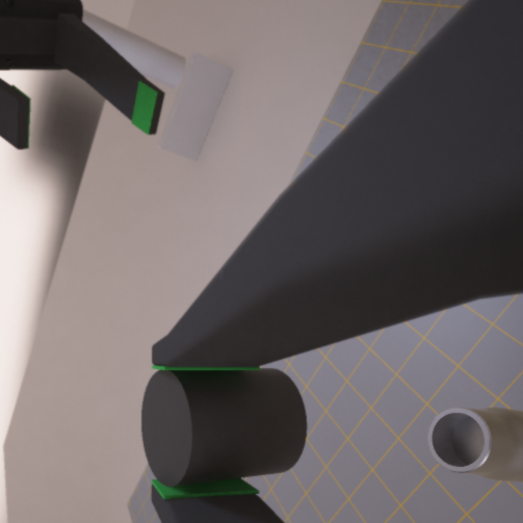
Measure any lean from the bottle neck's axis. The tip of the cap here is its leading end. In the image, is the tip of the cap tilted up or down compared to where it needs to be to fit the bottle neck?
up
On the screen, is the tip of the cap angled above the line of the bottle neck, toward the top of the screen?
Yes
